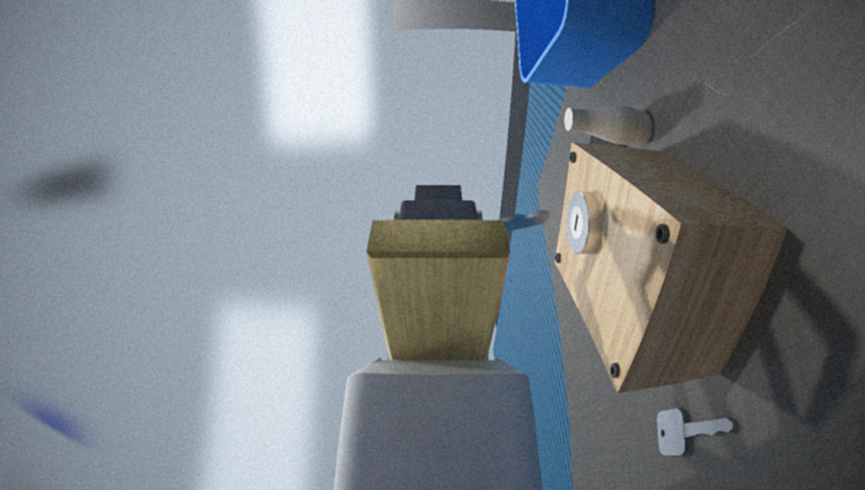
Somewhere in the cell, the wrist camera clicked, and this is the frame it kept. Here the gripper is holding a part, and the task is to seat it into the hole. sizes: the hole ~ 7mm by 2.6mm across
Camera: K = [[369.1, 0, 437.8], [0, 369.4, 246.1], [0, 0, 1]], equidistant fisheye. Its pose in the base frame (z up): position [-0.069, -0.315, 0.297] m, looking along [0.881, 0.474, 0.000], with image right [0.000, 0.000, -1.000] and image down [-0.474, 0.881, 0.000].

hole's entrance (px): (576, 222)
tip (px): (549, 214)
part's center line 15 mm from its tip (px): (510, 222)
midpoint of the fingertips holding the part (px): (438, 230)
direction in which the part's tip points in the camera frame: [0.97, -0.21, -0.09]
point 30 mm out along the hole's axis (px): (500, 221)
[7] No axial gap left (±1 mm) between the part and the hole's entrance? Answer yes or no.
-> no
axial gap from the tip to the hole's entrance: 11.8 mm
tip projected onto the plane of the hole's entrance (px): (578, 214)
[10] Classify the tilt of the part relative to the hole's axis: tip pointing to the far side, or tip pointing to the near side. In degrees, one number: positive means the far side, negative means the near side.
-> -4.5
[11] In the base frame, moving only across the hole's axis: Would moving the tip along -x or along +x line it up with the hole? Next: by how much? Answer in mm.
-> +x, 0.5 mm
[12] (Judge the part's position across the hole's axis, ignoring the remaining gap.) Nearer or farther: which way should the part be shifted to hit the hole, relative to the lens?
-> Farther
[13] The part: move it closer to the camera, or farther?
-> Farther
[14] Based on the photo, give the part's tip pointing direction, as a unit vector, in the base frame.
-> [0.02, -0.23, -0.97]
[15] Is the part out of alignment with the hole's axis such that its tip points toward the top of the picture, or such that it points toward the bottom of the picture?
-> up
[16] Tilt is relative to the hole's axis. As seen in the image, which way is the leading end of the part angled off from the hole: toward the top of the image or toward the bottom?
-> top
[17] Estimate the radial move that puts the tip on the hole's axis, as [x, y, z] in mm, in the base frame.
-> [0.5, 3.4, 0.0]
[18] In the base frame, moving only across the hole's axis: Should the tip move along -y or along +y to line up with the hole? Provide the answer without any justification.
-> +y
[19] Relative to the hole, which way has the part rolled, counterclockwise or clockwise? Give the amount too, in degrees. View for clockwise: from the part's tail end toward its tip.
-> Unclear from this view: probably between 29.0 degrees clockwise and 1.0 degrees clockwise. A closer look or another angle would help.
